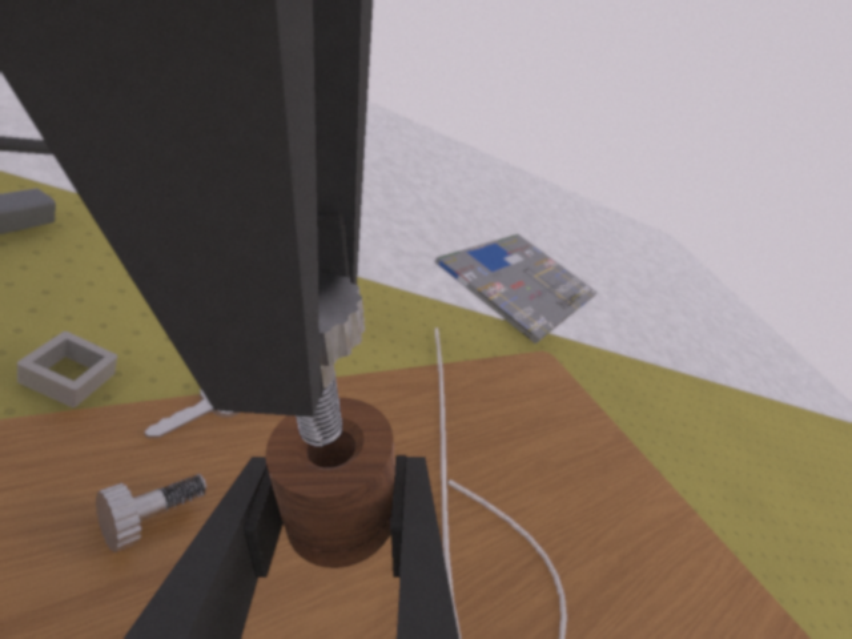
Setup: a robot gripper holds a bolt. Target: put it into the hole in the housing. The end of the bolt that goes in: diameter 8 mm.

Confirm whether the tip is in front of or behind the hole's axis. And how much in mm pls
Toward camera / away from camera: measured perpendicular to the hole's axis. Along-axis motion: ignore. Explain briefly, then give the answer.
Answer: Tip at [321, 430], hole at [330, 442]
Gap along the axis ≈ 2.7 mm
Pushed straight in, it lands at [323, 439]
Its miss has a component of 3.9 px away from the viewer
Scale that way ≈ 4.01 px/mm
Offset = 3.9 / 4.01 = 1.0 mm
Answer: 1.0 mm behind
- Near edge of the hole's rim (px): [333, 461]
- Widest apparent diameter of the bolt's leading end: 42 px
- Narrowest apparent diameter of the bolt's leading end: 30 px
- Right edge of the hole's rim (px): [355, 436]
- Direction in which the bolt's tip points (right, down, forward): [-0.01, 0.81, 0.59]
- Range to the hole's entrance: 9.9 cm
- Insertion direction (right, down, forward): [-0.01, 0.81, 0.58]
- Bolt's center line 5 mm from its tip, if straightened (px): [318, 411]
